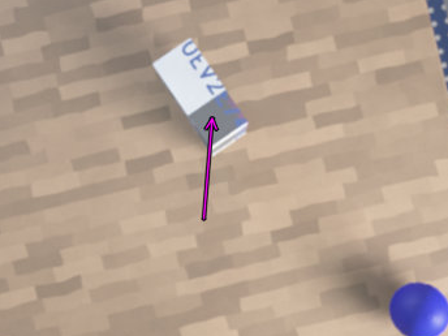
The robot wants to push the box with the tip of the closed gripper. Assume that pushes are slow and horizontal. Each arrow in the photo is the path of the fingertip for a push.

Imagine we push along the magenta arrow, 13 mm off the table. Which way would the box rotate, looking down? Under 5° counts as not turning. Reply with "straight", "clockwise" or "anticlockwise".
anticlockwise
